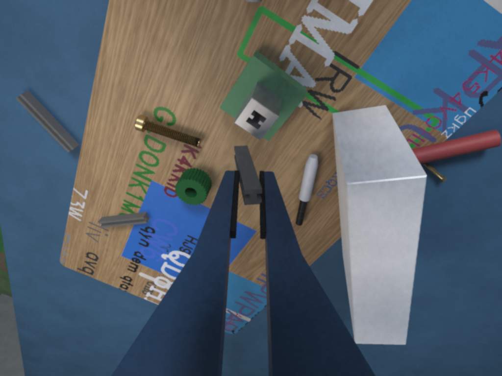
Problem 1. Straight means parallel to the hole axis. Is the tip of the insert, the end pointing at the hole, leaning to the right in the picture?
No
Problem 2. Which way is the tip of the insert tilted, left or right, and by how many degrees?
Left, 12.8 degrees
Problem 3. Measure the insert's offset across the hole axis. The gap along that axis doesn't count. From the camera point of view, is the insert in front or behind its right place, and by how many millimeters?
Behind, 17.2 mm
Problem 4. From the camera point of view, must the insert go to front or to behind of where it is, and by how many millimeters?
To front, 17.2 mm
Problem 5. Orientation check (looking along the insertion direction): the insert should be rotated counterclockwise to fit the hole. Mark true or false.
False
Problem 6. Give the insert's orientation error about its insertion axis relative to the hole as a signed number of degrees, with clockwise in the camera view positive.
-33.4°
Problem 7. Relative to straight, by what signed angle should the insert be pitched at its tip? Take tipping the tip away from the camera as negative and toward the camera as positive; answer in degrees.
+11.3°
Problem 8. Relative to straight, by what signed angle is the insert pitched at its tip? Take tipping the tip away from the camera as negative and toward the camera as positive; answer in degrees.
-11.3°
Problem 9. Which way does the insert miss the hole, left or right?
left
